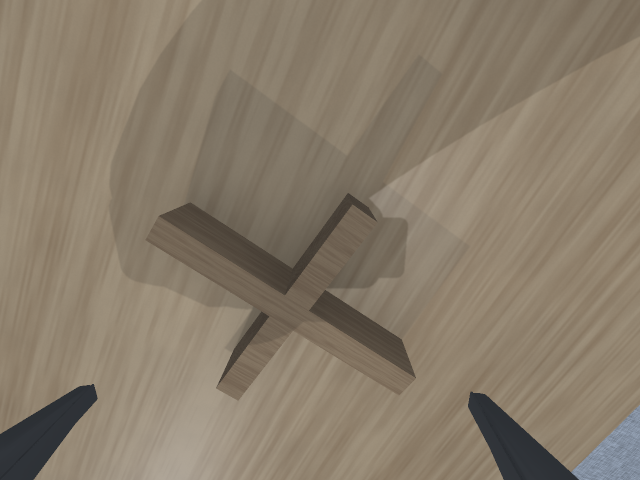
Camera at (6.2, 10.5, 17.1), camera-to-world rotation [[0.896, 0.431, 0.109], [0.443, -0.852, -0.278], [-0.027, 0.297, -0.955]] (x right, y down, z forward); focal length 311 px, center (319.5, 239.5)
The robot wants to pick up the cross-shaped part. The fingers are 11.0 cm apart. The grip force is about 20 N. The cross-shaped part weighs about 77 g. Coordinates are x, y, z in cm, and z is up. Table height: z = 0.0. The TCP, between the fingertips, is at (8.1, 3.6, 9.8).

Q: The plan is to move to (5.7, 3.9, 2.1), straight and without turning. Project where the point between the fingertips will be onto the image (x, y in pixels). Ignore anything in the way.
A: (262, 259)

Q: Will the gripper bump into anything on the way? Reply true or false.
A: false

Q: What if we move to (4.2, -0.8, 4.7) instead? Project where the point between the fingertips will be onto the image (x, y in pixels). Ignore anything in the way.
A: (182, 346)

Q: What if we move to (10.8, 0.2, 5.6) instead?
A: (317, 400)

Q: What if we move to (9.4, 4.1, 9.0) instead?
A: (327, 377)

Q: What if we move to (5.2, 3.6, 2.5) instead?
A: (248, 262)

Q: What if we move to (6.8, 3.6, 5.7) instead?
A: (265, 307)
